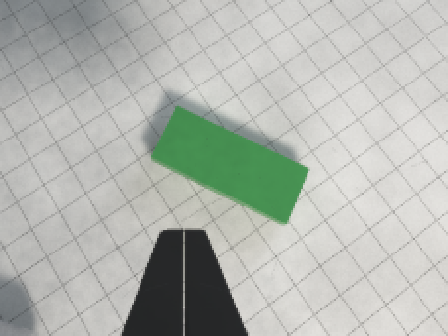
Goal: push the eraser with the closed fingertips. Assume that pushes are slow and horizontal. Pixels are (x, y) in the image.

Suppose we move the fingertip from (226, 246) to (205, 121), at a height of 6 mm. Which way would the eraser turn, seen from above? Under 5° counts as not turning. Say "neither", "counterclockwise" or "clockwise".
clockwise

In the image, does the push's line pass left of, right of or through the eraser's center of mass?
Left of it

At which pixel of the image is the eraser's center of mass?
(228, 164)

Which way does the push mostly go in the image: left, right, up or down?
up
